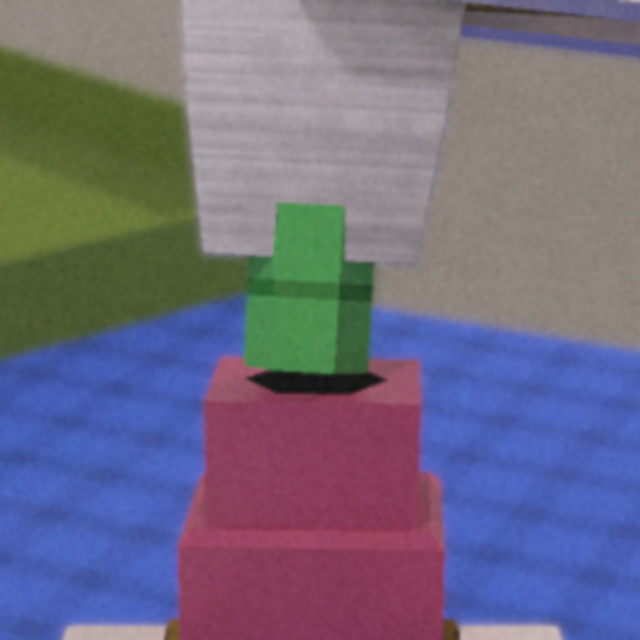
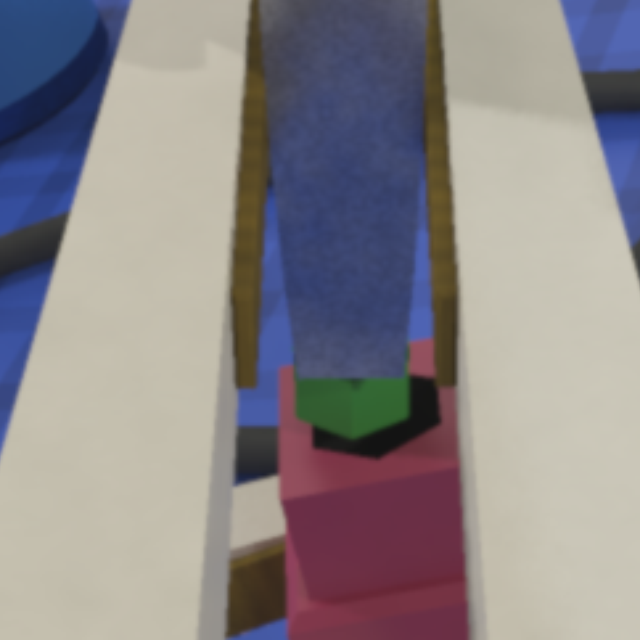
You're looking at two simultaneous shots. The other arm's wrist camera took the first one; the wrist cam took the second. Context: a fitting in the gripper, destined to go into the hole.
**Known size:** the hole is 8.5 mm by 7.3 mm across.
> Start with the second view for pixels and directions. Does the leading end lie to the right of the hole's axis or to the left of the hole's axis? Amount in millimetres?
1.1 mm left
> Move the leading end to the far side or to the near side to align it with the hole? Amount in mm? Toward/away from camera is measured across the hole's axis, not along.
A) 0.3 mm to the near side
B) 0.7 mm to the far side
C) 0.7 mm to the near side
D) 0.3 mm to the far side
C
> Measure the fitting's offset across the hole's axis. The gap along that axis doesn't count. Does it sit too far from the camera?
Yes.
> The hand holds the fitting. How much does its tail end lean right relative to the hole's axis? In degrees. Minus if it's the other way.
11
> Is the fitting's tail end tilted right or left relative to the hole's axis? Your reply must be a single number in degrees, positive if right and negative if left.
11
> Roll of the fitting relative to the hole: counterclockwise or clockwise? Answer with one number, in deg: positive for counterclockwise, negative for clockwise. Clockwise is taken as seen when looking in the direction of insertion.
-2
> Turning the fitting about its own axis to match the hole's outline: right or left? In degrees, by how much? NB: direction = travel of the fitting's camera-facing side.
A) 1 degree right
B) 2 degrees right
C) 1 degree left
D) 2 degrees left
B
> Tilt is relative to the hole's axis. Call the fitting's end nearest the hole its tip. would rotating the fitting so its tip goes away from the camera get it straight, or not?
no
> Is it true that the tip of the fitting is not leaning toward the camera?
Yes
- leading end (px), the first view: [306, 369]
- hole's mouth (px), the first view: [316, 379]
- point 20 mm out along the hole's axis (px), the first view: [317, 24]
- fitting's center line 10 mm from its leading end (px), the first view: [315, 194]
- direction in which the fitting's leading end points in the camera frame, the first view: [-0.06, 0.99, 0.16]
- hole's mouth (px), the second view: [375, 412]
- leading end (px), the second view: [352, 399]
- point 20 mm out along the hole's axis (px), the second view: [295, 112]
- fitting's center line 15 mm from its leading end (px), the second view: [348, 178]
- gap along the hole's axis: 0.8 mm
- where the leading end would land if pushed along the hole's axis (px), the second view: [355, 410]
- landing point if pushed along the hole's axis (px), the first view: [306, 383]
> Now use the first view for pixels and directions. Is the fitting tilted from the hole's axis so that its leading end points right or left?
left
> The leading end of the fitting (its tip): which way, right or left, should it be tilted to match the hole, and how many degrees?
Right, 3°
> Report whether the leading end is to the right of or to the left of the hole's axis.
left
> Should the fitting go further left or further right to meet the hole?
right
